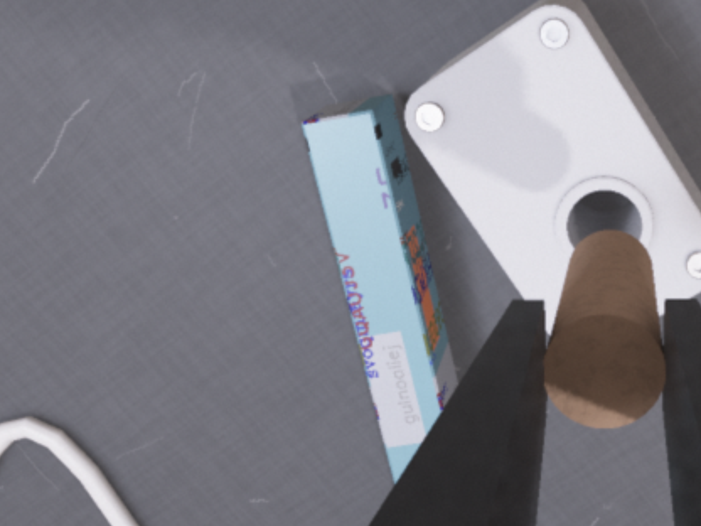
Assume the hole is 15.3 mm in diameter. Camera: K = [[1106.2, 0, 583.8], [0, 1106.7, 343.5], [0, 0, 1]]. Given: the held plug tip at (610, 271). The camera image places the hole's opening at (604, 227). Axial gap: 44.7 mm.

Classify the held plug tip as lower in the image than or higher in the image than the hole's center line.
higher

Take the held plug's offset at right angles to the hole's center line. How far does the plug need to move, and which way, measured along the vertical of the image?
4.6 mm toward the bottom

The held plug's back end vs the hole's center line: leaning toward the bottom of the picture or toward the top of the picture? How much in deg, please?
0°

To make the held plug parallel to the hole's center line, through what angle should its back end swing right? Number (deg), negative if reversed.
+1

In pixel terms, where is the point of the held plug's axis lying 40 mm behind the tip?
(604, 364)

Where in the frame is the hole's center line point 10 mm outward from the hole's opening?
(604, 240)

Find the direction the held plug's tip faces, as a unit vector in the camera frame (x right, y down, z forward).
[0.04, -0.36, 0.93]

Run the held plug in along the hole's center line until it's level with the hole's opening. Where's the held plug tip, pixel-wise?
(609, 204)

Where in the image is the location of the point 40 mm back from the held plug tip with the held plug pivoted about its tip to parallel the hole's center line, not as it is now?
(612, 364)
